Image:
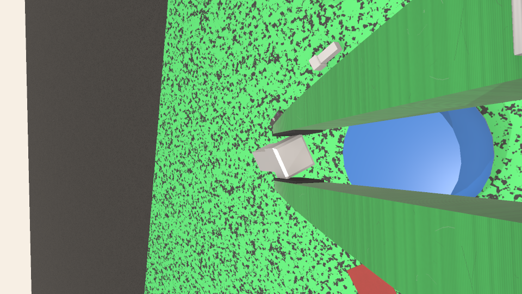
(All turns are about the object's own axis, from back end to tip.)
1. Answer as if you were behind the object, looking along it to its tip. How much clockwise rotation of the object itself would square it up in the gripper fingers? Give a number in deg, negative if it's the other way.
24
